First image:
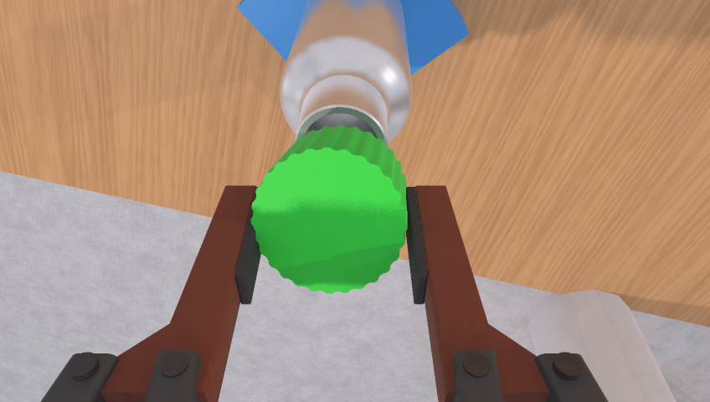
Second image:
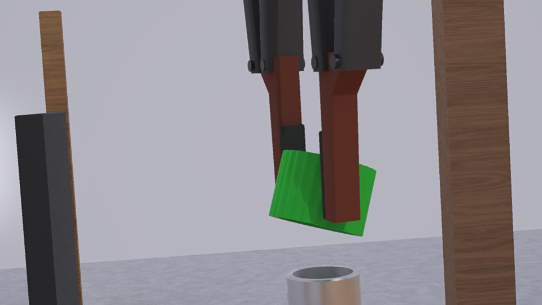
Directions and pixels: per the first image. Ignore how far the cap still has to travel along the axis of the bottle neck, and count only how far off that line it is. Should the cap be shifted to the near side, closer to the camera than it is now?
Yes

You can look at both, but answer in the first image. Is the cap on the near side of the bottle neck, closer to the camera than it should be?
No

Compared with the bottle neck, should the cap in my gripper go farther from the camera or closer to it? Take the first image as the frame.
It should go closer to the camera.

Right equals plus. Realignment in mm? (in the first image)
-1.1 mm

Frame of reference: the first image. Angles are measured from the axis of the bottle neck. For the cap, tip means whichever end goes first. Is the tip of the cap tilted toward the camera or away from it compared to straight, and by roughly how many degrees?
Away from the camera, 18°

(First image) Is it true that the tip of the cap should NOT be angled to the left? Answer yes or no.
no

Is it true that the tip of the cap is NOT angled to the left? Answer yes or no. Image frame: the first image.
yes

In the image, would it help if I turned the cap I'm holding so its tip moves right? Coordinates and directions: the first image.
No
